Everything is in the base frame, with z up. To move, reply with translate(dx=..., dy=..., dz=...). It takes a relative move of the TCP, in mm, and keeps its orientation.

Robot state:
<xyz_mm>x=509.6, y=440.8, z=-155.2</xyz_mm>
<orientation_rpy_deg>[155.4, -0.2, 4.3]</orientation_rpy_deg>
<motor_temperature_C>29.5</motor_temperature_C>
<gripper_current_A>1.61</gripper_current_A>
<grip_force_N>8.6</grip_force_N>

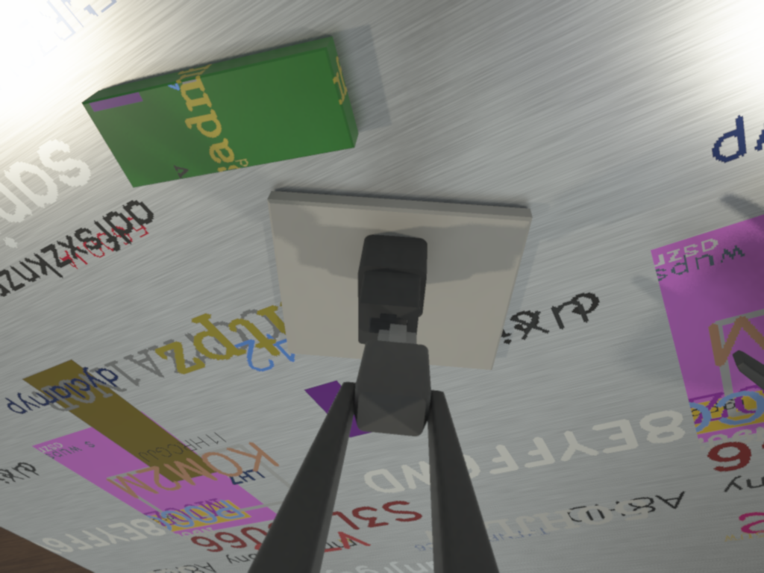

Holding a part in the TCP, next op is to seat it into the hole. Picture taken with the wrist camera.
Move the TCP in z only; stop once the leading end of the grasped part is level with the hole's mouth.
translate(dx=0.0, dy=0.0, dz=-4.6)
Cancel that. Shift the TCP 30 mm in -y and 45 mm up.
translate(dx=0.0, dy=-30.0, dz=45.0)
